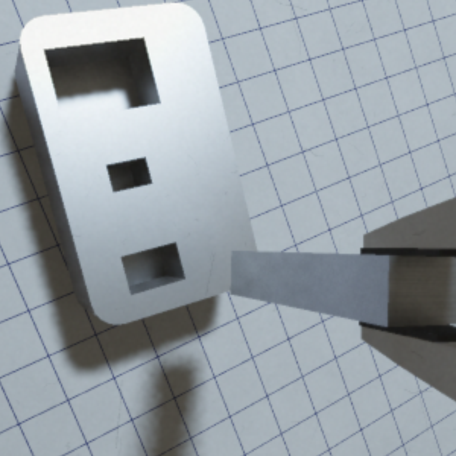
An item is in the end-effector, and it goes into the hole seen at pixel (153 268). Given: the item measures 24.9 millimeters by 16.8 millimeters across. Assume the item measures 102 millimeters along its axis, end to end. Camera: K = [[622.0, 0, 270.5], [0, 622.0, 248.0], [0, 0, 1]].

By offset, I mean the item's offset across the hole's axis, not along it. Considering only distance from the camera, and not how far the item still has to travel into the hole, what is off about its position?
It is too far from the camera

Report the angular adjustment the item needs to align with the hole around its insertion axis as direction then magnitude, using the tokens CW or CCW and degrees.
CCW 16

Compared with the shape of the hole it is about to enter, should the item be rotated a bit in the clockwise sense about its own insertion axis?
No
